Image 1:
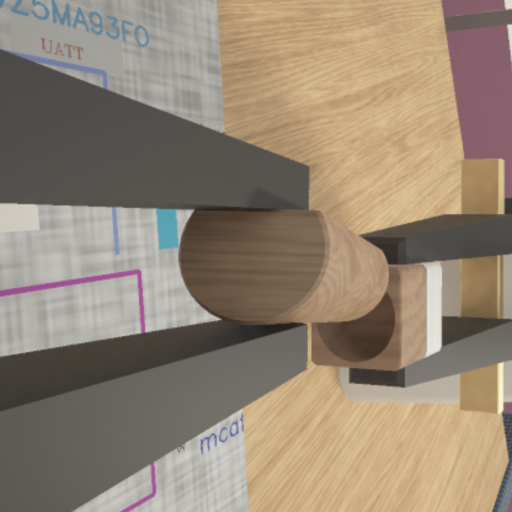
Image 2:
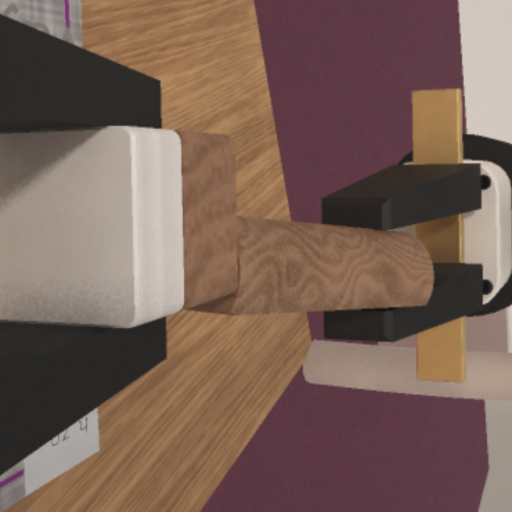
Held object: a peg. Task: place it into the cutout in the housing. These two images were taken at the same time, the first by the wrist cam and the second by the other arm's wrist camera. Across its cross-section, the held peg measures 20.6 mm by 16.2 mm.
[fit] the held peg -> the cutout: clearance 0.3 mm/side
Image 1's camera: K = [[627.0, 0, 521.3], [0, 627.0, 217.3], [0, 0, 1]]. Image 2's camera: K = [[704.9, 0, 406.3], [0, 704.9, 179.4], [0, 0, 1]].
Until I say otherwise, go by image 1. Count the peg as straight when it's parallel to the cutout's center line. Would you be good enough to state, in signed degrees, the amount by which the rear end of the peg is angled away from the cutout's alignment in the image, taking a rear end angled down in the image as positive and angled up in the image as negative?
-4°
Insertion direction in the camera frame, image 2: [-0.27, 0.02, -0.96]
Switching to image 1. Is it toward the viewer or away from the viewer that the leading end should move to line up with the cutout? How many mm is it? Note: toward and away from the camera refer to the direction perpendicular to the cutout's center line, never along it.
Away, 3 mm
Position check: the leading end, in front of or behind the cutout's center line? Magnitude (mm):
In front, 3 mm
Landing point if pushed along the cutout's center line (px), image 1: [358, 273]
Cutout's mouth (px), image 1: [354, 317]
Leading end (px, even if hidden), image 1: [343, 275]
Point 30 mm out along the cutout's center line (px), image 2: [259, 204]
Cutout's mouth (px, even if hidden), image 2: [168, 214]
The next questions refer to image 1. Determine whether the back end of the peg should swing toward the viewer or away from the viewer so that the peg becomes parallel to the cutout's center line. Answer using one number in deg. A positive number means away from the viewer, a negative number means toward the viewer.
20
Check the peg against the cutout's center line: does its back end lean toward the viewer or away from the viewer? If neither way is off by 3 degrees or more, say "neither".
Toward
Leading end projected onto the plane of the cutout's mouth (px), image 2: [174, 281]
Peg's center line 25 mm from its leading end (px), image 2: [304, 276]
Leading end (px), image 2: [199, 275]
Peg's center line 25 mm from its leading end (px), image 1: [313, 266]
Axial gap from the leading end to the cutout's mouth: 7 mm
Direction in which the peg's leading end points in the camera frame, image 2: [-0.57, -0.12, -0.81]
